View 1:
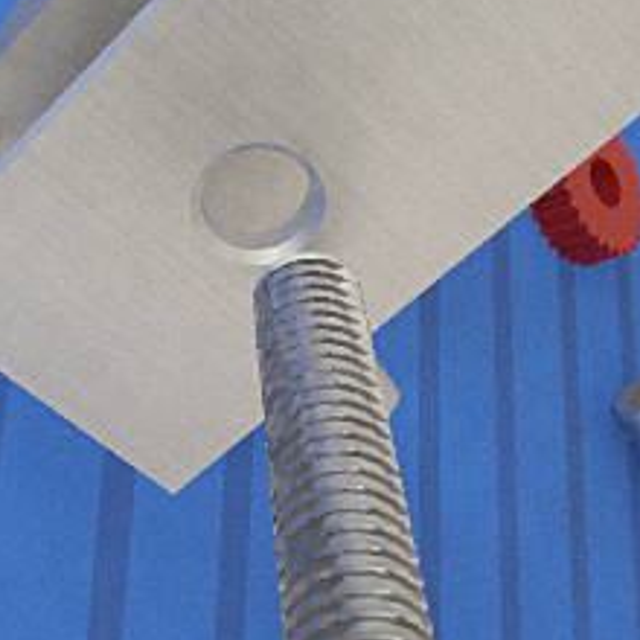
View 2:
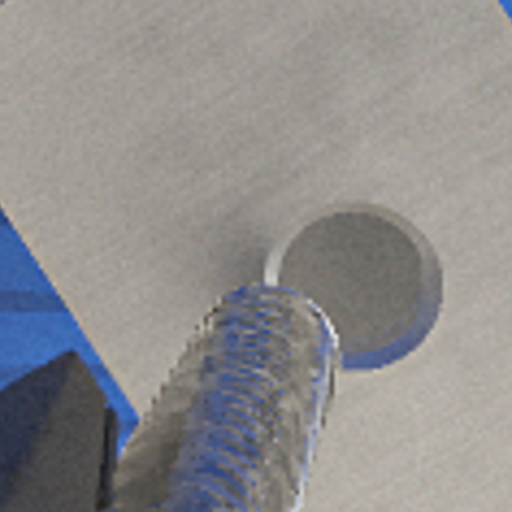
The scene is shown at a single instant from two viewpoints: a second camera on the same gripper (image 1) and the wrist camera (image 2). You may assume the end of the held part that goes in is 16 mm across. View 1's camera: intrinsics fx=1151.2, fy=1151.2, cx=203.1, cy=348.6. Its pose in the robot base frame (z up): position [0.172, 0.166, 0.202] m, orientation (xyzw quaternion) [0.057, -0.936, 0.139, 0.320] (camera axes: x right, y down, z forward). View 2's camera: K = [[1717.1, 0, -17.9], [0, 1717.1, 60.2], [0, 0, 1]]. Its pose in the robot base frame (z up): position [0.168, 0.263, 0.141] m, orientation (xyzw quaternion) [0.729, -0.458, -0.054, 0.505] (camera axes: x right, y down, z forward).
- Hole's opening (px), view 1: (257, 206)
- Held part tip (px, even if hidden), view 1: (306, 292)
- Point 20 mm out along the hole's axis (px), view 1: (269, 273)
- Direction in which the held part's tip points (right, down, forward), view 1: [-0.03, -0.66, 0.75]
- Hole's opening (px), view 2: (352, 286)
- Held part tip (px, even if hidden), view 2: (268, 351)
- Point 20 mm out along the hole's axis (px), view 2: (362, 340)
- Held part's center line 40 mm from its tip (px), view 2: (213, 476)
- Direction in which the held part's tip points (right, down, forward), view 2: [0.28, -0.11, 0.95]
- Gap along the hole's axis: 11.4 mm
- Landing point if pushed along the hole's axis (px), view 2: (268, 320)
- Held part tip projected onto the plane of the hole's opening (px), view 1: (297, 254)
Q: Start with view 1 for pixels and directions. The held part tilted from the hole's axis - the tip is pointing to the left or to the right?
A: Right
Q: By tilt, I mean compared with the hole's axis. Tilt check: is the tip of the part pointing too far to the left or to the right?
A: right
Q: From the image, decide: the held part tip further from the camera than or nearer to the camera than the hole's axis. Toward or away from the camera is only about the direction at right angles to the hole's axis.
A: Further
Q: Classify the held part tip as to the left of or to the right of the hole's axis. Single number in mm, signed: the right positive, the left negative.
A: +4.5
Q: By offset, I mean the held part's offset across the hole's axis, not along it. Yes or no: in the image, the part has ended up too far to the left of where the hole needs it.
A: No
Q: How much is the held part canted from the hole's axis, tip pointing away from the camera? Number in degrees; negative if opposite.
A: -7.0
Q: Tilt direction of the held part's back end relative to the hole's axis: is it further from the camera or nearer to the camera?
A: Further
